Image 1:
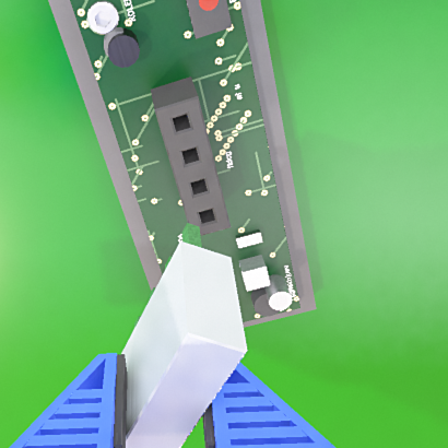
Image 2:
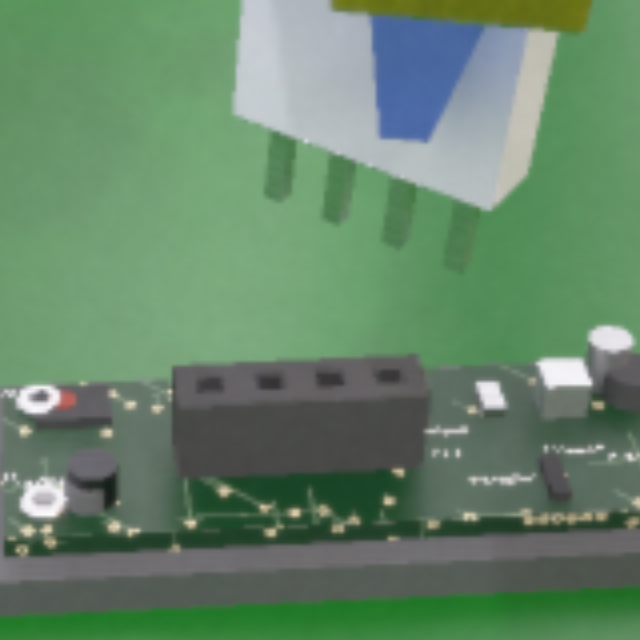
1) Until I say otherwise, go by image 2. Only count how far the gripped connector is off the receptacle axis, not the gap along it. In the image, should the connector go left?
Yes
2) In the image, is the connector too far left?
No
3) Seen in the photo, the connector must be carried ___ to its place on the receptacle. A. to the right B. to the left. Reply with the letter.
B
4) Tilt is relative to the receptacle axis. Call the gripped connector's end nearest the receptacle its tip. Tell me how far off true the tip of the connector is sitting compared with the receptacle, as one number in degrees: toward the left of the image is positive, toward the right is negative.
2.5°
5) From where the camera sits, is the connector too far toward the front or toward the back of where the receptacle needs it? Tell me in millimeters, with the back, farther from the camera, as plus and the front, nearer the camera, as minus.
-9.8 mm
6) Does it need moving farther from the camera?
Yes.
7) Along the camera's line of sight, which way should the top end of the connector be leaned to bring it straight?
Away from the camera
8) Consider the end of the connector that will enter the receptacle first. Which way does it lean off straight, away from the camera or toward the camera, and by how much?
Away from the camera, 3.6°
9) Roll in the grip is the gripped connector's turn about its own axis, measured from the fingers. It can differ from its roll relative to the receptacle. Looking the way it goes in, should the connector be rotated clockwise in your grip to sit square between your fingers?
No
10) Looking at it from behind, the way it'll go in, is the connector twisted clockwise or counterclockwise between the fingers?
clockwise
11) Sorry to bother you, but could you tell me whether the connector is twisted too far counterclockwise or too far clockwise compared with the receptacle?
Clockwise
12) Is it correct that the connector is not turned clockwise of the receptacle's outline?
No
